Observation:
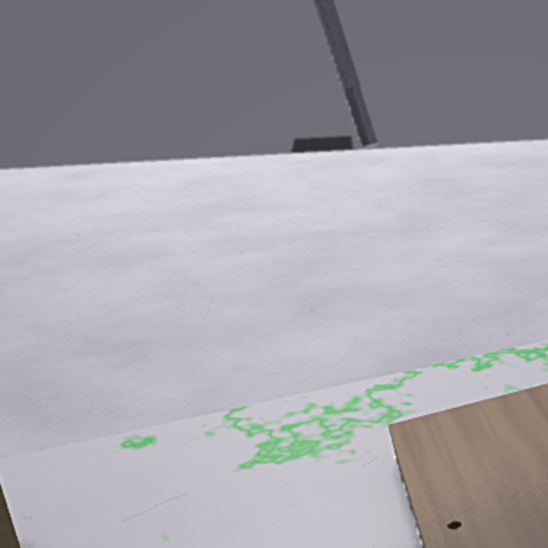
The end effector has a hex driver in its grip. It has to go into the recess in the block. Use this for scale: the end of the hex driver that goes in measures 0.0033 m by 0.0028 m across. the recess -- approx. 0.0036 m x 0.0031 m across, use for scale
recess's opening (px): (454, 525)
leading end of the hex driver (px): (370, 146)
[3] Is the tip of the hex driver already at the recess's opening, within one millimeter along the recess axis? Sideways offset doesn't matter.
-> no
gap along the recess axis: 81 mm
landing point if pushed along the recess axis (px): (455, 523)
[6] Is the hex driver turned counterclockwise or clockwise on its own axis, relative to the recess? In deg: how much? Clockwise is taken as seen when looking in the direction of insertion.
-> Hard to tell from this view: probably between 9 deg clockwise and 29 deg counterclockwise. A closer look or another angle would help.
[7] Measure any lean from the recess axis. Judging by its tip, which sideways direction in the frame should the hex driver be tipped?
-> Left
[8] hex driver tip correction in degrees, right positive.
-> -5
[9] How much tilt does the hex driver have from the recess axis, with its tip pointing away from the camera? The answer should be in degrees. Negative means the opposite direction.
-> -21
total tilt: 21 deg
